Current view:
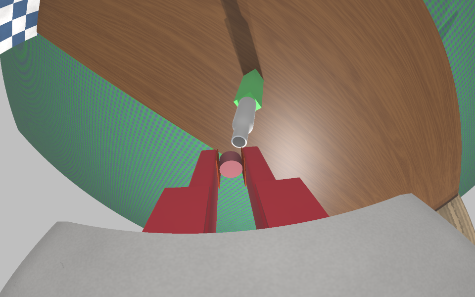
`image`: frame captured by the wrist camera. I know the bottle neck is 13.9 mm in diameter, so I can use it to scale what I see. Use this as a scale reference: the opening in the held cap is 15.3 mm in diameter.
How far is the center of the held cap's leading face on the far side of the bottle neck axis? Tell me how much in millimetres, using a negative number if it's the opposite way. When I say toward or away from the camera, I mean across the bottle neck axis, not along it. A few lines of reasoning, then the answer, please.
Leading end at (230, 159), bottle neck at (238, 142)
Gap along the axis ≈ 14.5 mm
Pushed straight on, it lands at (233, 148)
Its miss has a component of 7.4 px away from the camera
Scale that way ≈ 0.85 px/mm
Offset = 7.4 / 0.85 = 8.7 mm
=> 8.7
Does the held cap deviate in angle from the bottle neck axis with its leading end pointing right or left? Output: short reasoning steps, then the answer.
Leading end at (230, 159)
10 mm back along its center line: (230, 167)
If it were straight, that would be at (228, 168)
The difference has a component of 2.6 px right
At about 1.25 px/mm, that's 2.6 / 1.25 = 2.1 mm
Its back end leans asin(2.1 / 10) = 12° that way, so its leading end points left
=> Left
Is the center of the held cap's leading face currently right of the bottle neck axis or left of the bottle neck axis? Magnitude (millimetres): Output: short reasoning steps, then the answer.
Leading end at (230, 159), bottle neck at (238, 142)
Gap along the axis ≈ 14.5 mm
Pushed straight on, it lands at (233, 148)
Its miss has a component of 4.1 px left
Scale that way ≈ 1.14 px/mm
Offset = 4.1 / 1.14 = 3.6 mm
=> Left, 3.6 mm
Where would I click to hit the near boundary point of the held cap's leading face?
(232, 150)
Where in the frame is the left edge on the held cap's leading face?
(219, 158)
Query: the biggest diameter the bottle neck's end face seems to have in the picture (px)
16 px
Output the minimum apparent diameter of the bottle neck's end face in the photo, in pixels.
12 px
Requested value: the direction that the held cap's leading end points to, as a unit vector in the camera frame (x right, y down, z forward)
[-0.08, -0.58, 0.81]
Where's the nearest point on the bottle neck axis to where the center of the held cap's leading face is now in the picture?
(236, 153)
